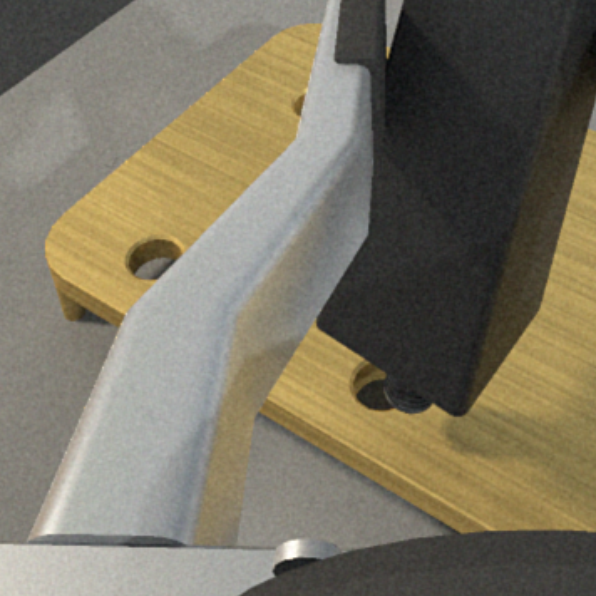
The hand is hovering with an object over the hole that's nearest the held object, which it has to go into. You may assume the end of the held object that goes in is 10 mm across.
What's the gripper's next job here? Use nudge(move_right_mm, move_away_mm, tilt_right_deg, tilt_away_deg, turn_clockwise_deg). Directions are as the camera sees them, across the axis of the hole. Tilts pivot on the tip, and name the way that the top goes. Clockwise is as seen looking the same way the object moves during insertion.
nudge(-5.1, 8.4, -9, 1, 0)
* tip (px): [409, 391]
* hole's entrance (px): [382, 382]
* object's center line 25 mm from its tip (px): [432, 306]
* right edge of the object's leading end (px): [435, 393]
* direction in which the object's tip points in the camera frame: [-0.16, 0.76, 0.62]
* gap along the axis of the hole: 0.9 cm
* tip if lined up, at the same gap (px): [381, 353]
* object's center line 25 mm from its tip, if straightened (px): [410, 303]
